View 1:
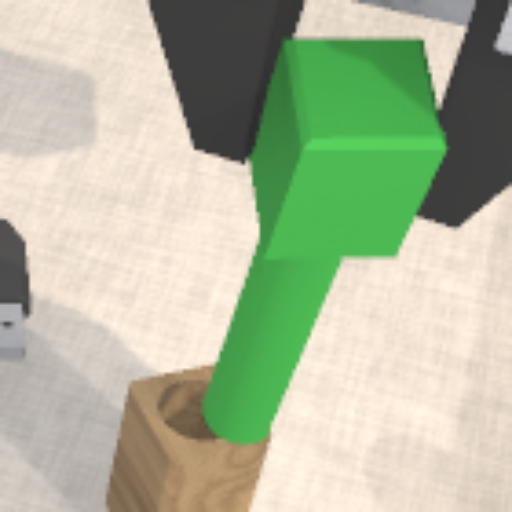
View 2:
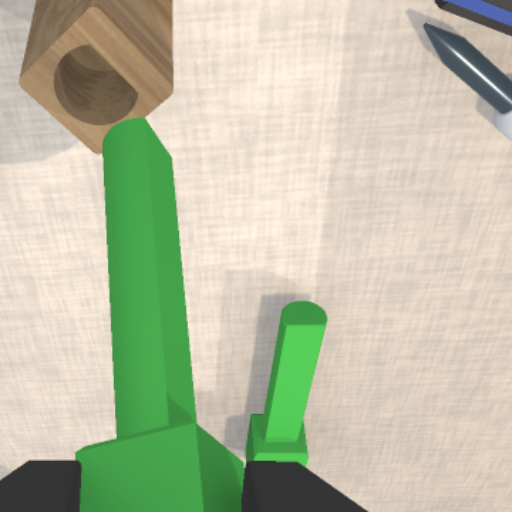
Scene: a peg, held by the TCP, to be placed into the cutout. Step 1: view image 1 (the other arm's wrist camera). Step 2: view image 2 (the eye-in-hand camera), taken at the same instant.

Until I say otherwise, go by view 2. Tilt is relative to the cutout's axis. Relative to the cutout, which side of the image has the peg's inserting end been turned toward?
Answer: Left
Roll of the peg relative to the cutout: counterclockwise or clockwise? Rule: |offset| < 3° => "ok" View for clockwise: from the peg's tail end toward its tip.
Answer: Clockwise
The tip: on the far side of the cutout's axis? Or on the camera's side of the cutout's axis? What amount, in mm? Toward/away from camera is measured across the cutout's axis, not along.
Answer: 5 mm to the far side
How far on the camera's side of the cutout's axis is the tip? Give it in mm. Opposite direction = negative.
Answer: -5
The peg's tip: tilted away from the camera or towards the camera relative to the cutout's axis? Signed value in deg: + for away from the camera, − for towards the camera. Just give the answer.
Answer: -12
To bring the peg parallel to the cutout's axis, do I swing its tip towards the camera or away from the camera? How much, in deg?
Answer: 12° away
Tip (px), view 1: [240, 412]
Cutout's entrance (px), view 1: [199, 409]
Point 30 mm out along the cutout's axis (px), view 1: [233, 277]
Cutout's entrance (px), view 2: [96, 86]
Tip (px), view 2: [139, 144]
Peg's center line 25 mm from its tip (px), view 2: [148, 270]
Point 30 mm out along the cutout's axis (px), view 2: [84, 201]
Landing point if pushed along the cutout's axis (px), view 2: [140, 117]
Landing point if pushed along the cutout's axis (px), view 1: [230, 445]
